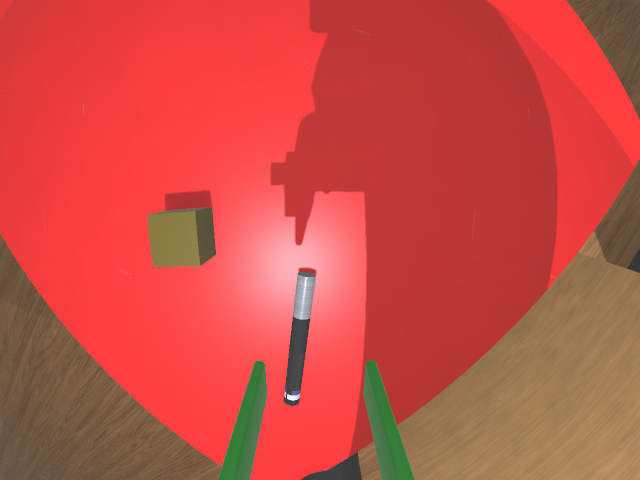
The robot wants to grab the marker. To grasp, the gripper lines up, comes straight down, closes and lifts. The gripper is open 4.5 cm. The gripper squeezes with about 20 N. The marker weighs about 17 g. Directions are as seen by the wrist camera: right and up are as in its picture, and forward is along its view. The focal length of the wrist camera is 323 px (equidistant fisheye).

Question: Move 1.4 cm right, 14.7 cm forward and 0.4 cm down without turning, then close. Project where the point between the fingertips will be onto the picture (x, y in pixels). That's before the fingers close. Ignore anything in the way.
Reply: [333, 315]

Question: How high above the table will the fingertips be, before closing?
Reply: 1.2 cm

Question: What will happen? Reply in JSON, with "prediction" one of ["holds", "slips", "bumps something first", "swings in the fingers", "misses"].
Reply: {"prediction": "bumps something first"}
